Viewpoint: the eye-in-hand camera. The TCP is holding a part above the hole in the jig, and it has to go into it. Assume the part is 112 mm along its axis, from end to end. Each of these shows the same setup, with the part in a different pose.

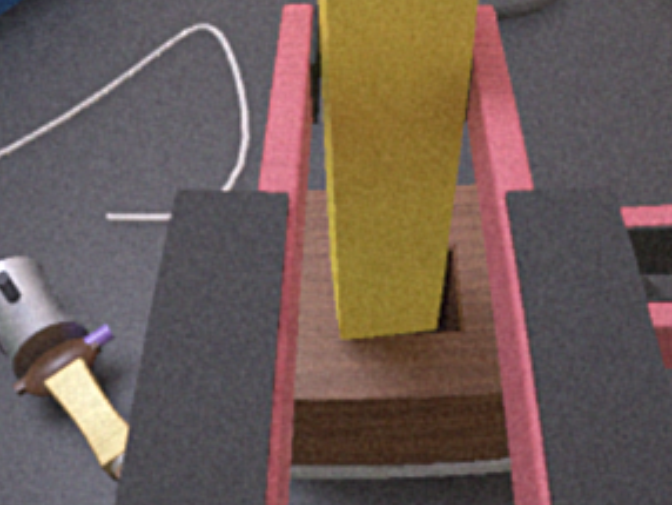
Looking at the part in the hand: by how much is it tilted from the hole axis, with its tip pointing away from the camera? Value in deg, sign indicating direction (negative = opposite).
-1

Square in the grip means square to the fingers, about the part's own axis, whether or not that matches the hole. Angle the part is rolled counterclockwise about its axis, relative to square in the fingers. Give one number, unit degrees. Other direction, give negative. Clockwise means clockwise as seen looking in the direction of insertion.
+7

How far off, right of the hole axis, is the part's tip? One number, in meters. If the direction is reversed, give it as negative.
-0.0066

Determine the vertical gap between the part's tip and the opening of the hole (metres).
0.0007 m

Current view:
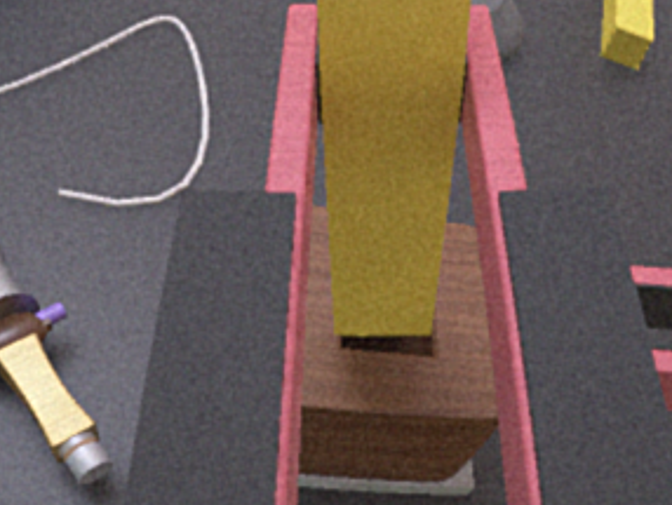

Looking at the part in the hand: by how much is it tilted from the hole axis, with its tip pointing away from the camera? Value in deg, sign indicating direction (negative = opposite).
+5

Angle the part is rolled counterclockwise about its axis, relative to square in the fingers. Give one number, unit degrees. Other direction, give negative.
0

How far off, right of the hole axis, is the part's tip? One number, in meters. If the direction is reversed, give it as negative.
-0.0027

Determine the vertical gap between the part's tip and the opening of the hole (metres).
0.0125 m

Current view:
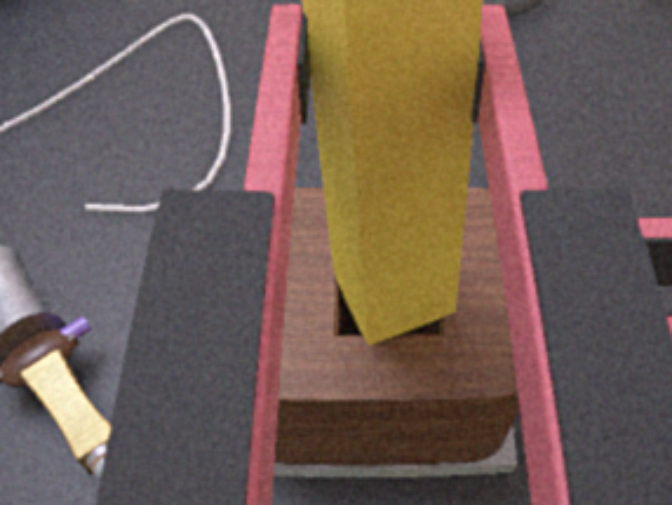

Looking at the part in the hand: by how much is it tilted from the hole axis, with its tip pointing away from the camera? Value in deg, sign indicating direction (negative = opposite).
-1

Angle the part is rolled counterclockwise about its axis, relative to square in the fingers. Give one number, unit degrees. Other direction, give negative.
+22

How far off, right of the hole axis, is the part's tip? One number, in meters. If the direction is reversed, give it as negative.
+0.0015

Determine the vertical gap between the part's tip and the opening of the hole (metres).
0.0007 m

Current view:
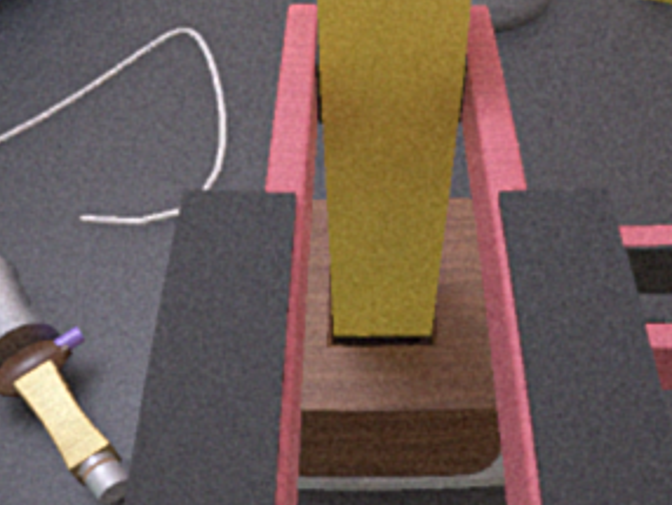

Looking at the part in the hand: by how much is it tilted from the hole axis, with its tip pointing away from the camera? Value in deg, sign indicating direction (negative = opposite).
0

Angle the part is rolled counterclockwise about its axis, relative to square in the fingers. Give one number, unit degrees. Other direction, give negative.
0

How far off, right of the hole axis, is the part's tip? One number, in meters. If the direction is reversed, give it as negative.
0.0000

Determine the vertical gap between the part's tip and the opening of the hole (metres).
0.0017 m

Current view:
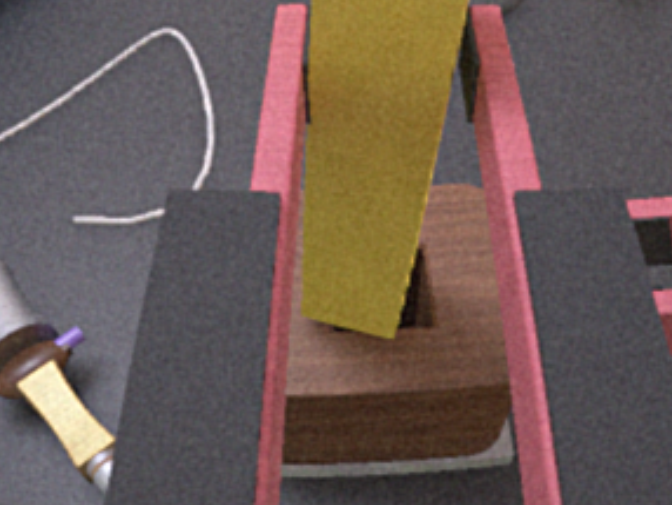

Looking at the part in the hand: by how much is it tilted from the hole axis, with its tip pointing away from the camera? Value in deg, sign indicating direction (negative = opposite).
+1

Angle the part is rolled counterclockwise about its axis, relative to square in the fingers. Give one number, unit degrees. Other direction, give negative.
-14

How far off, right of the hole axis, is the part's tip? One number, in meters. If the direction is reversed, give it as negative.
-0.0057

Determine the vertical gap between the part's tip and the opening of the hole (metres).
0.0026 m

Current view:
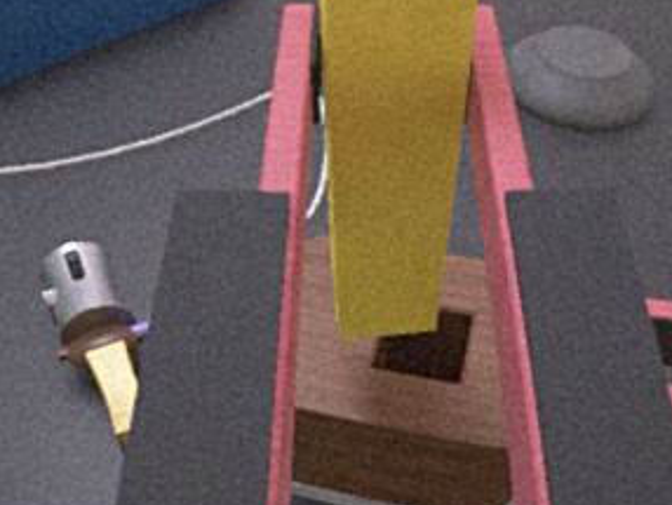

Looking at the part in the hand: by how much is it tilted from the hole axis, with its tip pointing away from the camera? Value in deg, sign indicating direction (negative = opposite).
+7

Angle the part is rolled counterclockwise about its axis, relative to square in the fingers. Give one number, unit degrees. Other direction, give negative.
+6

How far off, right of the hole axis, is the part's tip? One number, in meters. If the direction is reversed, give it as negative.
-0.0125

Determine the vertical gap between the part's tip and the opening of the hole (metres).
0.0255 m

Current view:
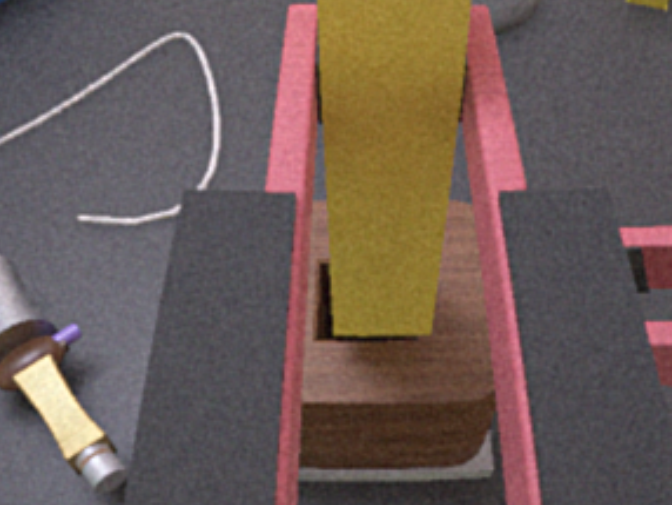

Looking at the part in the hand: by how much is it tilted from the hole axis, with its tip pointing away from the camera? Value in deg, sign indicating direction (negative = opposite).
0

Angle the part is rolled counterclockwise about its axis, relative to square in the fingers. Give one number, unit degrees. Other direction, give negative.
0

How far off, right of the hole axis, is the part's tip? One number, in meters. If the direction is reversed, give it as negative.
+0.0043

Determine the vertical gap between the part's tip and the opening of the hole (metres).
0.0084 m

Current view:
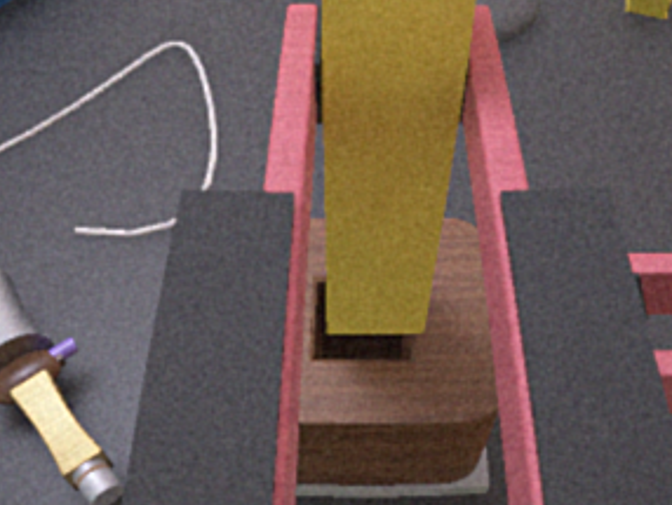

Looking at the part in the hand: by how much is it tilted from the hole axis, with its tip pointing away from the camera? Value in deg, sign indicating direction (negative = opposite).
0

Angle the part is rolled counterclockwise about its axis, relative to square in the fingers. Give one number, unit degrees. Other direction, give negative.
+1

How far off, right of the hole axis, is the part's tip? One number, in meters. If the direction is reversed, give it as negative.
+0.0030

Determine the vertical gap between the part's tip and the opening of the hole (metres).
0.0112 m
